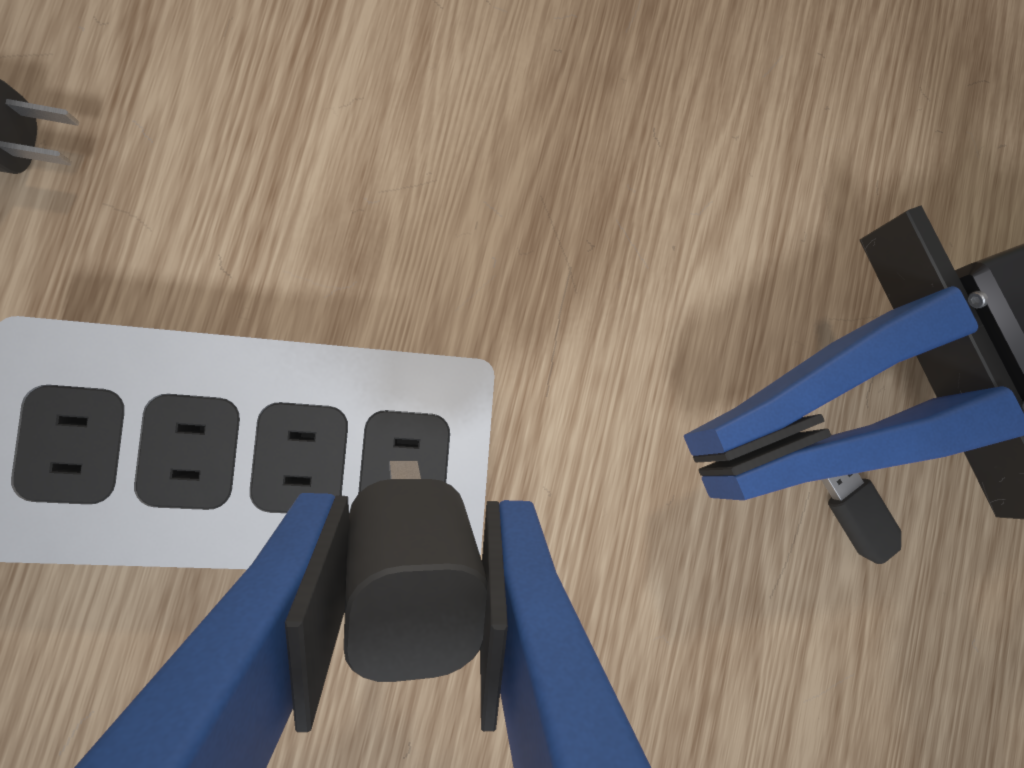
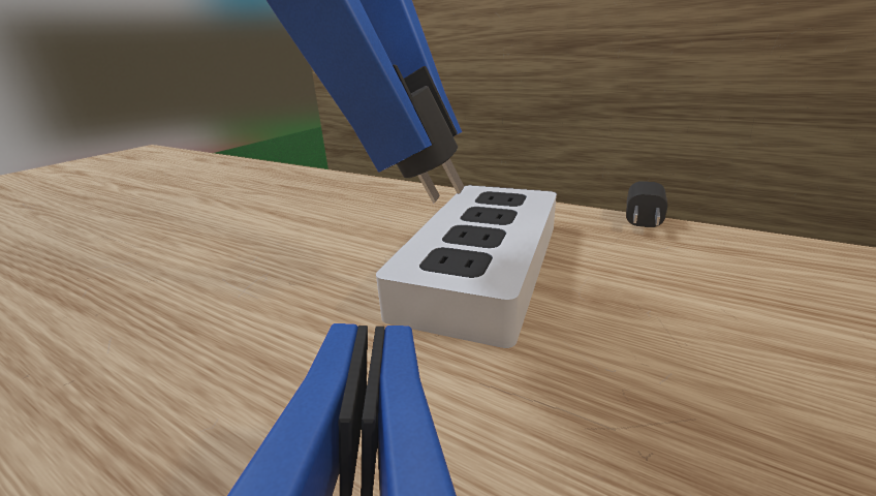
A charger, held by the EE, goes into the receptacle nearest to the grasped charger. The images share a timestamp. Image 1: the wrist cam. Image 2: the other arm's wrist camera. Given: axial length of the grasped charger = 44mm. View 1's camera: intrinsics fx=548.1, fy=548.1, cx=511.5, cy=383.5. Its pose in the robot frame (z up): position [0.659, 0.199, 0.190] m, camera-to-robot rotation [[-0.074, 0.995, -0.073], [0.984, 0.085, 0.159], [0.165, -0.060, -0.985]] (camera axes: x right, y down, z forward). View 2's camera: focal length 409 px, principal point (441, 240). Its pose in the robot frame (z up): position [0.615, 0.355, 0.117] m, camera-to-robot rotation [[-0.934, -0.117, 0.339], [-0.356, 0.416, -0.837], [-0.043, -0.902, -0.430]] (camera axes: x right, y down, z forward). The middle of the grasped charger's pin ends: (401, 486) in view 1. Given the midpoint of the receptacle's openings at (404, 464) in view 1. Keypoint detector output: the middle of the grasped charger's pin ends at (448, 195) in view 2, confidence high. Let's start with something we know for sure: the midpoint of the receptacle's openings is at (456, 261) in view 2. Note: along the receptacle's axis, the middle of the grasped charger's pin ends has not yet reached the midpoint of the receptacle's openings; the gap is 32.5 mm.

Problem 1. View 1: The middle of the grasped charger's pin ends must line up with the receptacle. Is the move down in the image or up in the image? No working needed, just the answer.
up
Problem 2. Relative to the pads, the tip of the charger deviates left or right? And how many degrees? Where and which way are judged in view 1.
left, 11°
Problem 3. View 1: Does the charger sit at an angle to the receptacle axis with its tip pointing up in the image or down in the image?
up
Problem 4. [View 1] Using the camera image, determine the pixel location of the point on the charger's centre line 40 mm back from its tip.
(417, 609)
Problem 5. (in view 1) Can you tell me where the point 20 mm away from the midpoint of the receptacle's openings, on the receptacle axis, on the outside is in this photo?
(402, 471)
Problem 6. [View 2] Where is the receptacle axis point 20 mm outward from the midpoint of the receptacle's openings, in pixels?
(455, 222)
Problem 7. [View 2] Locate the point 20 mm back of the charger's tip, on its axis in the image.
(427, 155)
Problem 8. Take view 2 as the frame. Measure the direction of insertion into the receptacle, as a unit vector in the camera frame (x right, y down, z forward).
[0.04, 0.90, 0.43]
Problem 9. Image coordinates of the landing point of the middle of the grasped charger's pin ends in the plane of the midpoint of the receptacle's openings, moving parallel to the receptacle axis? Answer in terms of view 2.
(451, 260)
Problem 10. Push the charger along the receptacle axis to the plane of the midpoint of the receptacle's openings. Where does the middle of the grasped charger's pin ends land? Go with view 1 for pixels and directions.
(405, 473)
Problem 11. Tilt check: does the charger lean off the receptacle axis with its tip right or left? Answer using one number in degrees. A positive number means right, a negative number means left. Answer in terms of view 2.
25
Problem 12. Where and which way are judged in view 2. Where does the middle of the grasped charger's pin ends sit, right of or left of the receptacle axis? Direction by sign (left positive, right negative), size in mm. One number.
2.3
